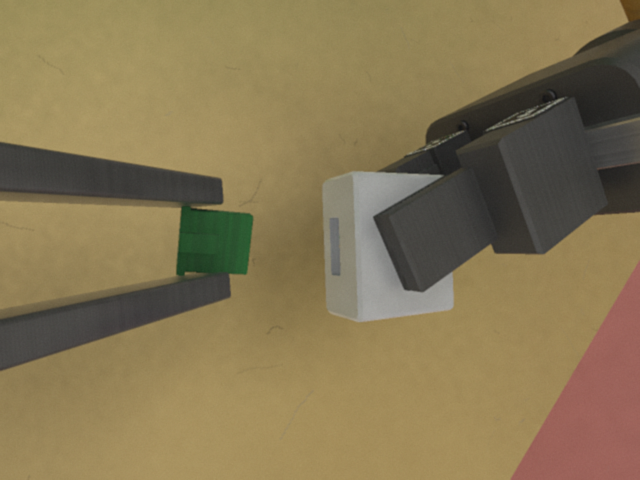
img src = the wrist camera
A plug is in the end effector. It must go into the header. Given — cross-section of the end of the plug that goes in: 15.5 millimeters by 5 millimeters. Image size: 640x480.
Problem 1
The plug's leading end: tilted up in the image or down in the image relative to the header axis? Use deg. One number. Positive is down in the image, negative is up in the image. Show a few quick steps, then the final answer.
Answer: Leading end at [248, 243]
10 mm back along its center line: [209, 241]
If it were straight, that would be at [210, 245]
The difference has a component of 4.2 px up in the image
At about 4.0 px/mm, that's 4.2 / 4.0 = 1.0 mm
Its back end leans asin(1.0 / 10) = 6° that way, so its leading end points down in the image
Answer: +6

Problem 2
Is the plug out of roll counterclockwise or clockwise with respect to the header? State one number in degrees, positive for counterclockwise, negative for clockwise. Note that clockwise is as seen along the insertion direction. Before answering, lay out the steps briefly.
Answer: Across its leading end, its midline runs from [245, 272] to [252, 214]
Matched to the header, that would run from [246, 273] to [250, 214]
So it's rolled about 12° clockwise
Answer: -12

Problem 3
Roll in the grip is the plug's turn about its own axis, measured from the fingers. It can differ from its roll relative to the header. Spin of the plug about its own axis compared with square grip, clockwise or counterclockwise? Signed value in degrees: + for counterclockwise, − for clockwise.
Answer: -12

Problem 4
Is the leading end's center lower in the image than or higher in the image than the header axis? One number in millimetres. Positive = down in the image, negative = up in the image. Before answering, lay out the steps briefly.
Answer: Leading end at [248, 243], header at [334, 246]
Gap along the axis ≈ 22.5 mm
Pushed straight in, it lands at [326, 241]
Its miss has a component of 5.8 px up in the image
Scale that way ≈ 3.61 px/mm
Offset = 5.8 / 3.61 = 1.6 mm
Answer: -1.6

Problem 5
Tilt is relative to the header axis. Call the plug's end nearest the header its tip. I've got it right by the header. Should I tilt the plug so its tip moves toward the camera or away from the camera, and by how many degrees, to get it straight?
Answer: Tip away from the camera, 6°

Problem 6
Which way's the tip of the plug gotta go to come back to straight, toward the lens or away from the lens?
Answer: Away

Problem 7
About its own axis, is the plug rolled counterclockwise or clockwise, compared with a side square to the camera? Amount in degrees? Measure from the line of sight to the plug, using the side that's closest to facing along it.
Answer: clockwise, 11°

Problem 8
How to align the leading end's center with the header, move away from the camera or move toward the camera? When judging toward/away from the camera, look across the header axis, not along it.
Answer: toward

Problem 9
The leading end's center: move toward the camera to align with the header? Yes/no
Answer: yes
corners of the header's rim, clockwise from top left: [329, 217], [338, 216], [340, 276], [331, 275]
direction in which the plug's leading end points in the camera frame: [0.94, 0.07, 0.35]
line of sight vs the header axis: 62°
